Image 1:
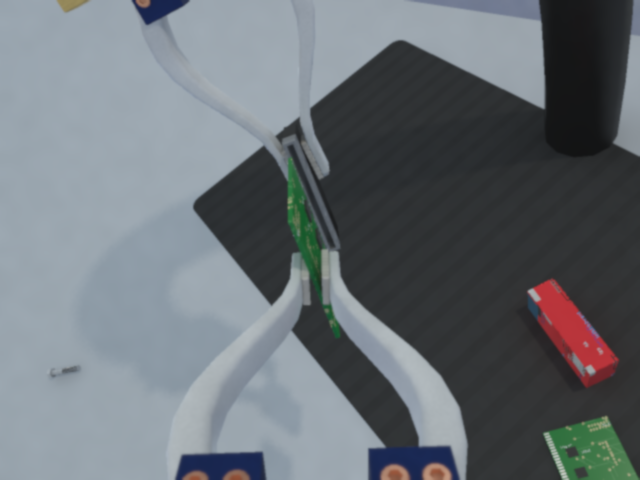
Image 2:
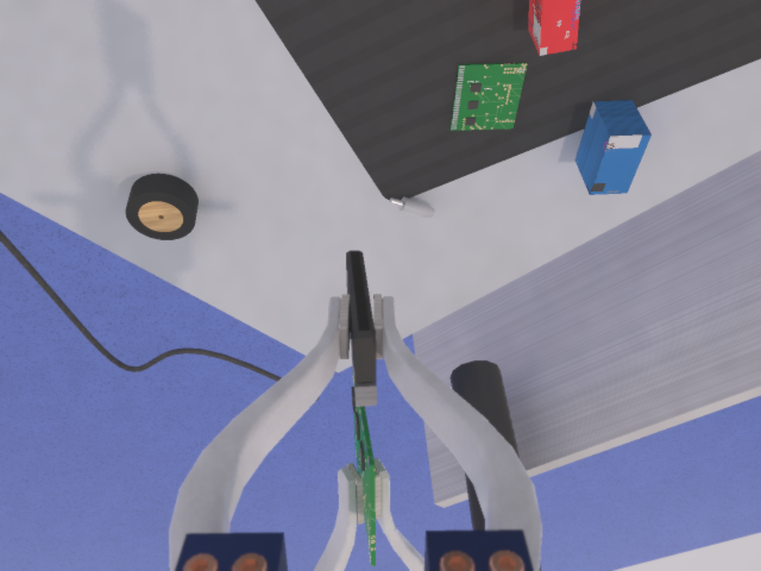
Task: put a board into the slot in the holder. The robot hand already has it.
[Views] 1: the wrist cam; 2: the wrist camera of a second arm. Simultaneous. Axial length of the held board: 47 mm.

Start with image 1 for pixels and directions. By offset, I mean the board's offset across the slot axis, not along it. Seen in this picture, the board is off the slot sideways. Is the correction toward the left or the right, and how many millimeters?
Toward the right, 1 mm
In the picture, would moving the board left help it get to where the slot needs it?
No
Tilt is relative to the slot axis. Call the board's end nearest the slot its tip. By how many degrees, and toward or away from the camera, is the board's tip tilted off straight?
4 degrees, toward the camera.
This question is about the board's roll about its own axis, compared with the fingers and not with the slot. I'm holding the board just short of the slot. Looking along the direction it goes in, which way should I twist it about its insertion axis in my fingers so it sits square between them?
Clockwise
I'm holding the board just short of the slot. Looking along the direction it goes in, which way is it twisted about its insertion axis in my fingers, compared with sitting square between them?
Counterclockwise
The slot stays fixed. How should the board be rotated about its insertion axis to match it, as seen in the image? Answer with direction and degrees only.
counterclockwise 3 degrees
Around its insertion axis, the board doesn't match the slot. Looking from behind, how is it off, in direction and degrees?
Clockwise by 3°
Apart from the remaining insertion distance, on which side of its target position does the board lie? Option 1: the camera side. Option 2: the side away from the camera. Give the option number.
1
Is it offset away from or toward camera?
Toward
